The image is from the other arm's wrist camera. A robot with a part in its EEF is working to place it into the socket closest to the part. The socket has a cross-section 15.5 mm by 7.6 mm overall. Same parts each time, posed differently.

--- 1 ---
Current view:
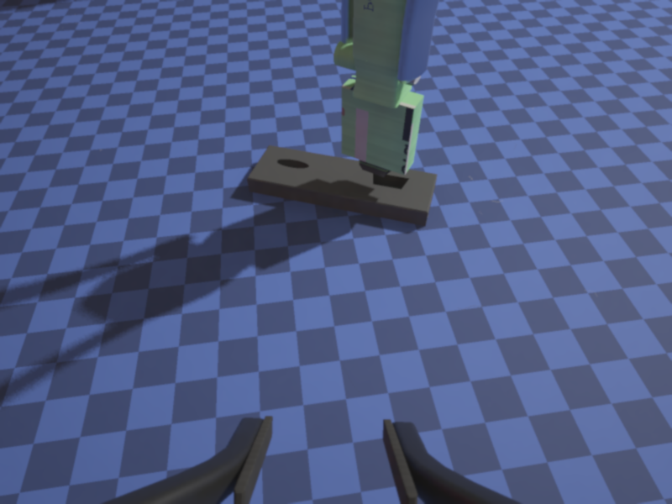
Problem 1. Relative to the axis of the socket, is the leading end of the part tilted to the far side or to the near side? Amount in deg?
2.3° to the far side
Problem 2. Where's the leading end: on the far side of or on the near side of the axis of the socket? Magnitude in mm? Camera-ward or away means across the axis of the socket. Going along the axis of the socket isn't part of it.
1.4 mm to the near side
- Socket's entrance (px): [389, 180]
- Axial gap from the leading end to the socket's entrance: 6.8 mm

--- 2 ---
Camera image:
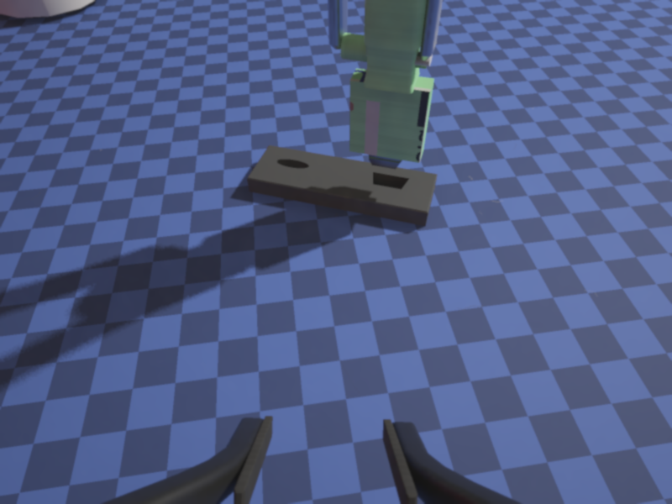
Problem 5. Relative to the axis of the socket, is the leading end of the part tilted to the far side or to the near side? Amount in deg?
0.0°
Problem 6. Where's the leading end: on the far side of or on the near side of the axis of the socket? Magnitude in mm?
1.9 mm to the near side
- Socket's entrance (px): [389, 180]
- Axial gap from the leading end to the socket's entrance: 10.6 mm

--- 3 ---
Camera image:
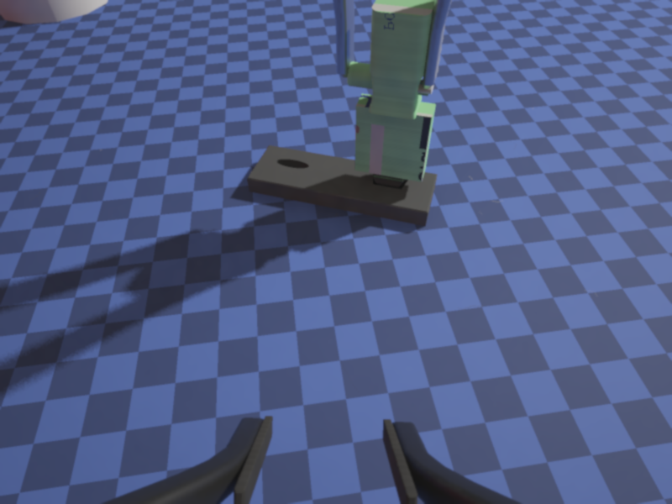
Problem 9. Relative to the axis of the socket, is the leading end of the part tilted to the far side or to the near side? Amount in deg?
0.0°
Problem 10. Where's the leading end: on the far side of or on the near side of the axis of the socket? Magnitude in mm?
0.0 mm
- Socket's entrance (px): [389, 180]
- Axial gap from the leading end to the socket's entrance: 0.2 mm
